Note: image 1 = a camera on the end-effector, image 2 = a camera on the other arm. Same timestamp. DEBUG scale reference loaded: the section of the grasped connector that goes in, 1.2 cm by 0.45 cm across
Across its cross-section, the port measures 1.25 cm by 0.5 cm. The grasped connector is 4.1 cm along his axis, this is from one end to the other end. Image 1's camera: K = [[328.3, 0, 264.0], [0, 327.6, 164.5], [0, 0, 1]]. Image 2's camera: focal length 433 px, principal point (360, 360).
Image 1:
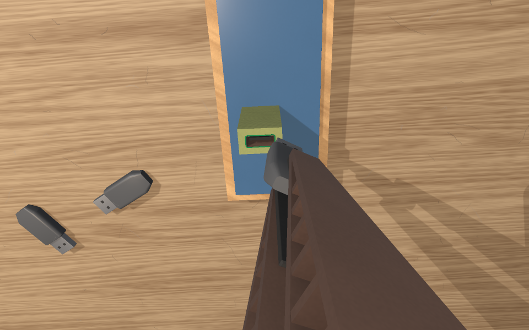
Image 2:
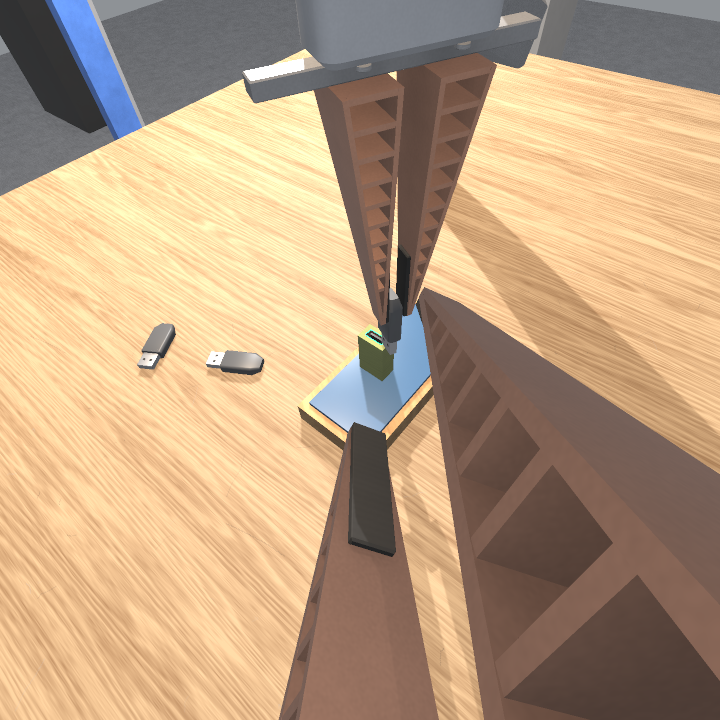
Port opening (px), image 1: (260, 141)
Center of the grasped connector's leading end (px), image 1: (287, 146)
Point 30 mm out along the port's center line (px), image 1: (259, 172)
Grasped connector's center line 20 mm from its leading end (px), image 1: (288, 163)
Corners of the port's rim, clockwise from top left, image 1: (245, 136), (274, 135), (274, 145), (246, 146)
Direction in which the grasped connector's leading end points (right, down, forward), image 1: [0.06, -0.37, 0.93]
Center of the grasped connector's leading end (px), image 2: (388, 347)
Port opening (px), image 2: (376, 337)
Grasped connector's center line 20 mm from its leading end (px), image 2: (389, 323)
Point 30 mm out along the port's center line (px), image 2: (375, 303)
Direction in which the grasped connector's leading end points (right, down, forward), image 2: [0.03, 0.67, 0.74]
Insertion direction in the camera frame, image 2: [0.04, 0.59, 0.81]
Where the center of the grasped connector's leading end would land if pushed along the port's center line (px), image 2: (388, 349)
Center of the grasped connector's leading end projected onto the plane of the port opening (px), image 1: (287, 145)
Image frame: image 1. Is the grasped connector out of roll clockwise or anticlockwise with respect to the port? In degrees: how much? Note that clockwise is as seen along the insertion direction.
Clockwise, 27°
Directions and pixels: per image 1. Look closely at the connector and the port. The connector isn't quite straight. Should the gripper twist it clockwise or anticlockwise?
anticlockwise
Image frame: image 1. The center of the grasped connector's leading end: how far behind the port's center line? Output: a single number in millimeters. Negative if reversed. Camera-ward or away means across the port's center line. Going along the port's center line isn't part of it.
+3.0
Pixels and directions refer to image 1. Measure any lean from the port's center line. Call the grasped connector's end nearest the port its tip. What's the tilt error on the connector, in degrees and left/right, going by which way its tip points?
3° right
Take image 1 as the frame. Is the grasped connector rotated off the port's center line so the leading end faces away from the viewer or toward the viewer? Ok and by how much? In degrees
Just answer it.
Away, 5°
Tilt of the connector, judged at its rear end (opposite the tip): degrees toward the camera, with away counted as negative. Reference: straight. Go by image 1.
5°
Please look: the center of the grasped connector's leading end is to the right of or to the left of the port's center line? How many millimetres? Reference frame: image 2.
Right, 7.9 mm
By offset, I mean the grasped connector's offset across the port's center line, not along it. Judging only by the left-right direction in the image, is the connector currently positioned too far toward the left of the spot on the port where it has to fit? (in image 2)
No
